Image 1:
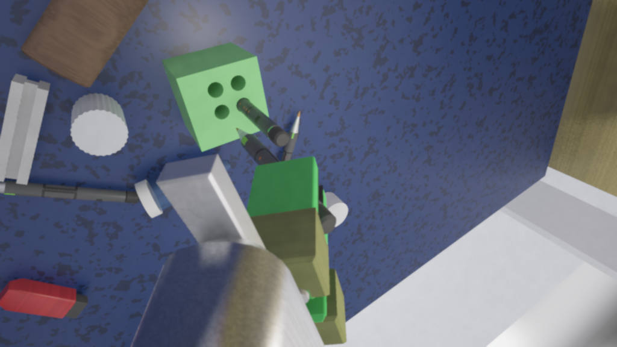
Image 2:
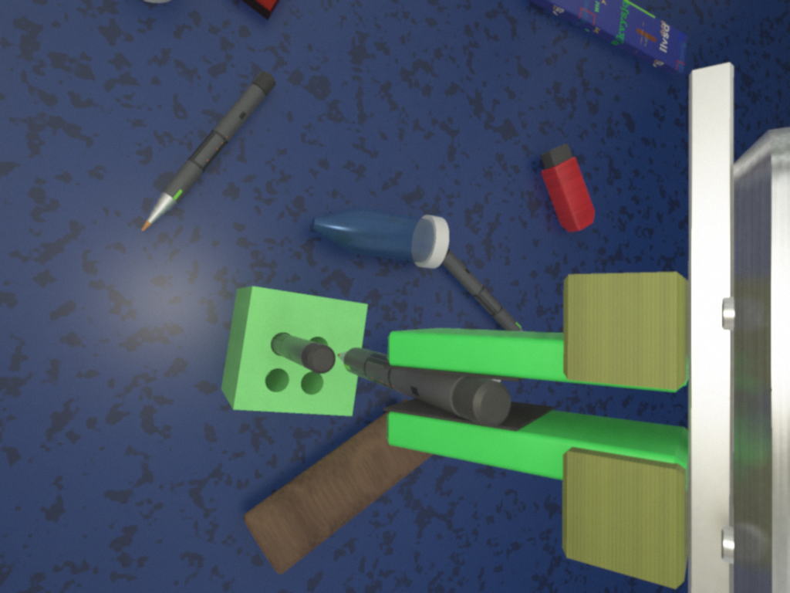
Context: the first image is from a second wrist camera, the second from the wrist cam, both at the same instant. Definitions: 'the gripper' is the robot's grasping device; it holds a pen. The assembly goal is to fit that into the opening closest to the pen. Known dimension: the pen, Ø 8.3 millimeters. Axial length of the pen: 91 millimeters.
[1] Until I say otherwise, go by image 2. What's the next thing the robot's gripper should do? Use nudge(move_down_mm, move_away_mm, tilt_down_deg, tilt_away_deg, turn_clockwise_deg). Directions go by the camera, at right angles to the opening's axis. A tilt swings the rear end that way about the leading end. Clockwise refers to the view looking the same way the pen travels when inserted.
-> nudge(0.0, -0.1, 0, 0, 0)
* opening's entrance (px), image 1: [222, 112]
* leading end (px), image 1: [236, 128]
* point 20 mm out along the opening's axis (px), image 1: [233, 124]
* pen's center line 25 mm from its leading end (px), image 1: [254, 147]
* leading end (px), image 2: [338, 354]
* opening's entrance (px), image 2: [317, 348]
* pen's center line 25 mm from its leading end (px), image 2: [364, 363]
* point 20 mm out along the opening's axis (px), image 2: [332, 353]
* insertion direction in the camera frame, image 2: [-0.42, 0.01, 0.91]
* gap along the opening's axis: 26.2 mm
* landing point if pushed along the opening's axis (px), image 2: [317, 348]
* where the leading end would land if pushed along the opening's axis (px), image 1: [221, 112]
